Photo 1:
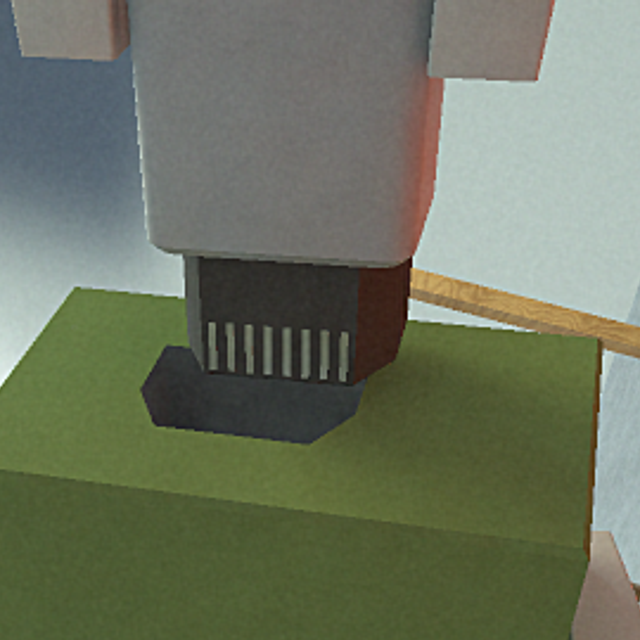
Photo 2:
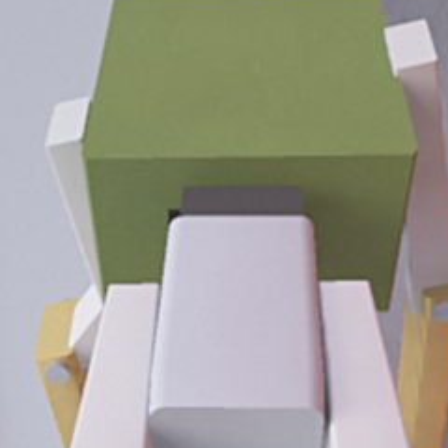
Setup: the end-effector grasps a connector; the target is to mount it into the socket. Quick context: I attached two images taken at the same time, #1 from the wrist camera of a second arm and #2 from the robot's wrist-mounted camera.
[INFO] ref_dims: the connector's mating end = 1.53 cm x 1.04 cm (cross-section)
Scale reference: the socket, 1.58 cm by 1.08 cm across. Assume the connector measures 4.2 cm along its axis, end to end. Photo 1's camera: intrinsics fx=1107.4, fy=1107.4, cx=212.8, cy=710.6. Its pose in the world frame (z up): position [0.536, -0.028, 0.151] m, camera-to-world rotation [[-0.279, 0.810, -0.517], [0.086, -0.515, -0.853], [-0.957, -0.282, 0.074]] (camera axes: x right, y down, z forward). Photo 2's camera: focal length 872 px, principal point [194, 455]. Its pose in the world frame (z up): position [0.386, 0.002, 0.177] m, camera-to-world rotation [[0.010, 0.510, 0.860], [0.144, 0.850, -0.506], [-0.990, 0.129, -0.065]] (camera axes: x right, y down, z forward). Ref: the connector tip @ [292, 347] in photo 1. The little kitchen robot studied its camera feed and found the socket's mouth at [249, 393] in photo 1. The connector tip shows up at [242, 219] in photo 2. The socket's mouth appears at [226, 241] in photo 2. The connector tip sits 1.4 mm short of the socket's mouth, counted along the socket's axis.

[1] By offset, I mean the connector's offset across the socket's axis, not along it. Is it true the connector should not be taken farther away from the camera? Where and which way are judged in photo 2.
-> No
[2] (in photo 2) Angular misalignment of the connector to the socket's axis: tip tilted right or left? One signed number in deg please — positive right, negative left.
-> 1
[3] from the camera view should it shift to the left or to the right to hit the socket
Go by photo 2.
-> to the left
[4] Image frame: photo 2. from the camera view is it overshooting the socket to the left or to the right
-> to the right
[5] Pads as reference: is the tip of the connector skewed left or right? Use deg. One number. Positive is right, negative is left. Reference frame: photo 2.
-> 1
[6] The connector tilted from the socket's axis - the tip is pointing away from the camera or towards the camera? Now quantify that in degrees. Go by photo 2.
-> 2° away
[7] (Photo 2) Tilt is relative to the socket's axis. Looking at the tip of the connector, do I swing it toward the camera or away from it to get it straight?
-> Toward
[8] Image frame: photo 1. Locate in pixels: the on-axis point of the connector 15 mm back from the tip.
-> [294, 124]
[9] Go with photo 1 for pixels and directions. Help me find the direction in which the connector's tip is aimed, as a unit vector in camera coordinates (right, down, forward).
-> [0.04, 0.71, 0.70]
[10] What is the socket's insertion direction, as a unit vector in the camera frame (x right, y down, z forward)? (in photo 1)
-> [0.03, 0.68, 0.73]
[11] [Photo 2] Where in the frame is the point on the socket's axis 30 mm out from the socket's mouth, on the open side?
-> [224, 398]
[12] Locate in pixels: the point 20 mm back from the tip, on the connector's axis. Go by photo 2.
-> [239, 314]
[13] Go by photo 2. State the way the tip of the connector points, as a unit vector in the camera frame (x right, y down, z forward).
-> [0.05, -0.74, 0.67]
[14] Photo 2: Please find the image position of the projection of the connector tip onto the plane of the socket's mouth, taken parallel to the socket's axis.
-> [242, 213]
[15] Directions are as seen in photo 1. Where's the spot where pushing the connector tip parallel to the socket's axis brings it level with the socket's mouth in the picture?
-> [292, 364]
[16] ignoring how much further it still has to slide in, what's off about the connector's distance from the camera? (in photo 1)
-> it's too far
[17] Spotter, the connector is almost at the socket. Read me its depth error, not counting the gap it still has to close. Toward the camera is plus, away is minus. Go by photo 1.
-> -3.9 mm
